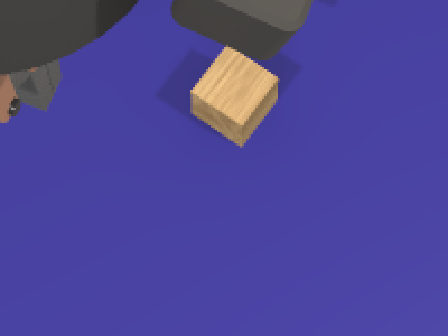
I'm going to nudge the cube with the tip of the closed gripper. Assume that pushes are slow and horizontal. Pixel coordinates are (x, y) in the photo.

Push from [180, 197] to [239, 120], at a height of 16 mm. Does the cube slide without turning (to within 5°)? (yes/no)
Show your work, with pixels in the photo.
In the photo, it goes mostly up.
The center of mass is at [234, 96]. Projected to the push's height, it's at [234, 90].
The push's line passes right of the center of mass.
Pushing up, right of the center of mass, turns it counterclockwise.
Answer: no
